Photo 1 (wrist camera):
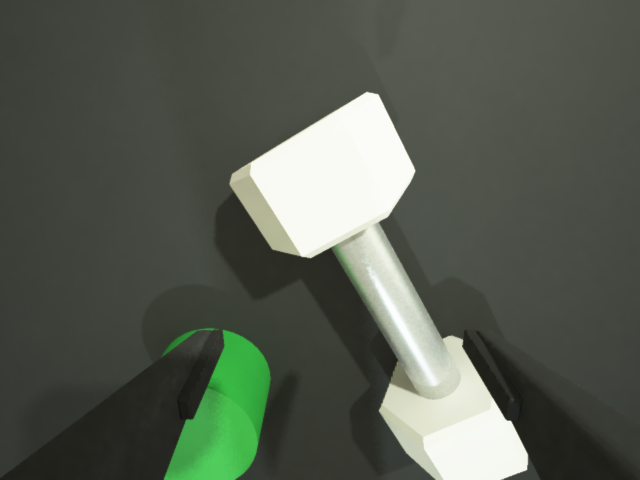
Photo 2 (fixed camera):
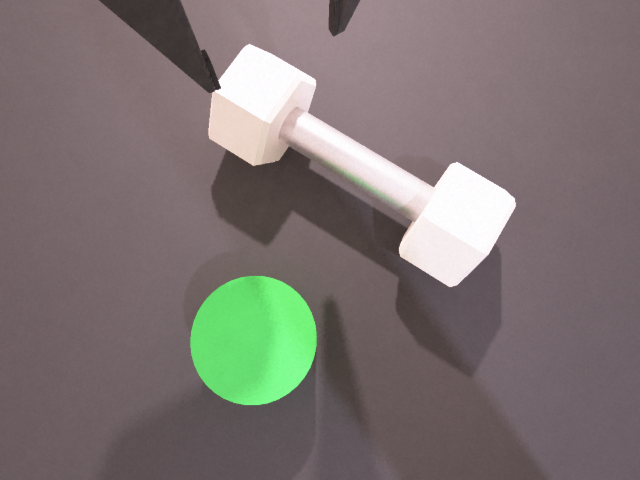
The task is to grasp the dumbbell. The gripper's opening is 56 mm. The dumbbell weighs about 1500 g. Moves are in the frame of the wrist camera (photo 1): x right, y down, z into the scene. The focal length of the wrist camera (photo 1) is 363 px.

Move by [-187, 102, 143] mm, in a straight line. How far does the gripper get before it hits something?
About 166 mm

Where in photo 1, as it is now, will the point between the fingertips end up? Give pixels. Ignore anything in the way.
[31, 438]

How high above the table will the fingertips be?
11 mm

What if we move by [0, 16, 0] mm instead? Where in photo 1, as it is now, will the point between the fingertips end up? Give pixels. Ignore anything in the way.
[342, 407]

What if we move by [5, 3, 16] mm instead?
[355, 332]

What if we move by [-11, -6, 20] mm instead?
[301, 299]

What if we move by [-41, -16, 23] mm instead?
[199, 261]
